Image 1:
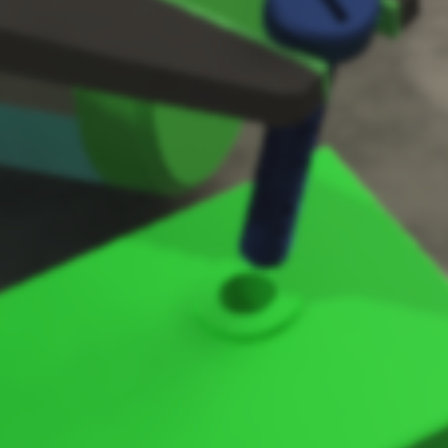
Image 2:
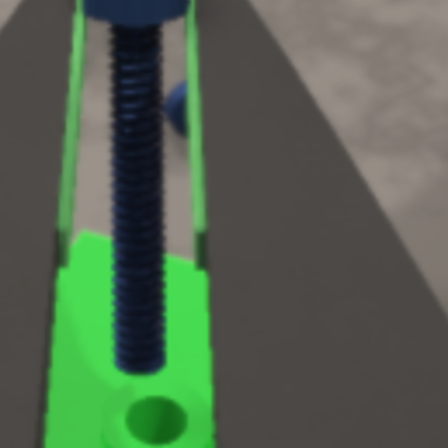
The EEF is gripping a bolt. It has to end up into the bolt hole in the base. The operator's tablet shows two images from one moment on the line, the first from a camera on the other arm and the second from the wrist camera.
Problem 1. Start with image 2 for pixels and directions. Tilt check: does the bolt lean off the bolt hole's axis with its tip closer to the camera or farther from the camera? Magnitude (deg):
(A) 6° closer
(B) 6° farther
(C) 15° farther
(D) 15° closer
D
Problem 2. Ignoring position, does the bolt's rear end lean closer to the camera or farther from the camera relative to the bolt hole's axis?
farther
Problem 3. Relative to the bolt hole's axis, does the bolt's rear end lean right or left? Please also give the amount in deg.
1° left
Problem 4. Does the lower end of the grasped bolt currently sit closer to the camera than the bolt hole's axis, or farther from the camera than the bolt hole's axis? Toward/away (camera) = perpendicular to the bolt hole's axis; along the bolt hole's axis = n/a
farther
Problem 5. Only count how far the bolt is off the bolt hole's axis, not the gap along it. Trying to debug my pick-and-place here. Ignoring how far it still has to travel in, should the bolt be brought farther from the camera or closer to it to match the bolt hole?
Closer
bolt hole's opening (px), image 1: (247, 293)
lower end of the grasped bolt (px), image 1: (263, 250)
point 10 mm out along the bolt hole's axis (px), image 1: (239, 230)
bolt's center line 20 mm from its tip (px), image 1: (290, 139)
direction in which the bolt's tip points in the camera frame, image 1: [-0.16, 0.65, 0.75]
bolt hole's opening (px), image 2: (156, 420)
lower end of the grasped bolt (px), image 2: (139, 363)
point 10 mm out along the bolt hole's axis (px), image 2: (156, 347)
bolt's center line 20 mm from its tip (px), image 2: (137, 182)
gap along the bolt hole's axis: 6.2 mm
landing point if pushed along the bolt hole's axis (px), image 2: (140, 408)
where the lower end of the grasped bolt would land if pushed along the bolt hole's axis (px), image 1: (267, 289)
